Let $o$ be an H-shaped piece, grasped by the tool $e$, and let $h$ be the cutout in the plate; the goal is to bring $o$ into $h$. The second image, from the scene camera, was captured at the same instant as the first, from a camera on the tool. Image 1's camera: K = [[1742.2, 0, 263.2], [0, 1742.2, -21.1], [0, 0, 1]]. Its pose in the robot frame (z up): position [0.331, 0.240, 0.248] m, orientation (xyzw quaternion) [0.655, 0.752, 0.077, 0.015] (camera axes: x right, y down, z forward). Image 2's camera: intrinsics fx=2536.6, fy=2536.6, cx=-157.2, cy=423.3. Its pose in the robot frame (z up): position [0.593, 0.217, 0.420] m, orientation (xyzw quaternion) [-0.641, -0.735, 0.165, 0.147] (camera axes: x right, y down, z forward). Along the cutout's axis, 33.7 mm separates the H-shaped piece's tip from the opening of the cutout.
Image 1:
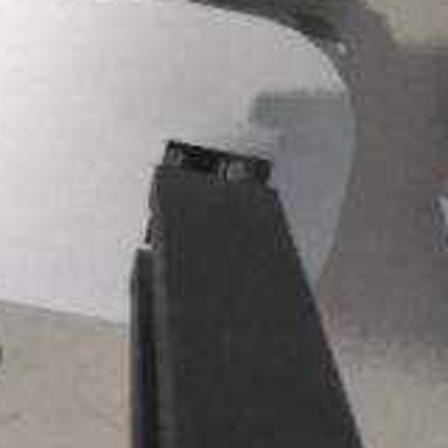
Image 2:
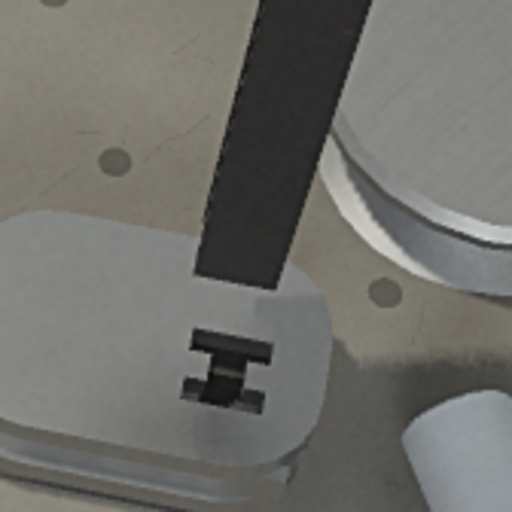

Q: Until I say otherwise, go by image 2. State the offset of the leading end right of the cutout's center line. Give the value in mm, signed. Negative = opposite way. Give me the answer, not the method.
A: -3.9

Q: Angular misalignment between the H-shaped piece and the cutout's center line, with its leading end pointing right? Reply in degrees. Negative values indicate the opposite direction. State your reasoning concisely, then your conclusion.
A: Leading end at (240, 247)
50 mm back along its center line: (291, 76)
If it were straight, that would be at (291, 76)
The difference has a component of 0.0 px left
At about 6.99 px/mm, that's 0.0 / 6.99 = 0.0 mm
Its rear end leans asin(0.0 / 50) = 0° that way
=> 0

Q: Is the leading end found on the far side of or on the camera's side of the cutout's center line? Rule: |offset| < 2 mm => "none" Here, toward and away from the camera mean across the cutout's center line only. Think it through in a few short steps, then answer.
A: Image 2: leading end at (240, 247), cutout at (227, 371)
Image 1: leading end at (202, 234), cutout at (208, 202)
Let g be the gap along the axis, d the offset away from image 2's camera, and s the offset to the right in image 2
s ≈ -3.9 mm
In image 2 it looks 19.7 mm out along the axis: 0.47 g + 0.88 d + 0.01 s = 19.7
In image 1 it looks 3.3 mm out along the axis: 0.26 g - 0.85 d + 0.46 s = 3.3
Solving: g = 33.8 mm, d = 4.4 mm
=> far side

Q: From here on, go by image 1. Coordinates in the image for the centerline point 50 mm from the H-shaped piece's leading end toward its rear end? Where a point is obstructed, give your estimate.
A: (230, 406)

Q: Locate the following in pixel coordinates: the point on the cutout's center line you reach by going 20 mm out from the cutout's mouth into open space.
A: (216, 246)

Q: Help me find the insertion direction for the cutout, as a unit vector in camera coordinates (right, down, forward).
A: [-0.08, -0.14, 0.99]

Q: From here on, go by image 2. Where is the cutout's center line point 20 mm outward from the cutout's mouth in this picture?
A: (244, 316)

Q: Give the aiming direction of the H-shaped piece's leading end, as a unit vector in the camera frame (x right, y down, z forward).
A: [0.00, 0.43, 0.90]

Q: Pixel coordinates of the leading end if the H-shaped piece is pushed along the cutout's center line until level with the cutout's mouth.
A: (212, 342)

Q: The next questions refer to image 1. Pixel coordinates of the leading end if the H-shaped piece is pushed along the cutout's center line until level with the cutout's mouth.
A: (191, 161)

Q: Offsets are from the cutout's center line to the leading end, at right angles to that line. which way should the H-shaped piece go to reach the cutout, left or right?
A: right

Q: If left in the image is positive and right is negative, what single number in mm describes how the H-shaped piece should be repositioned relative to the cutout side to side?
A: -2.2 mm
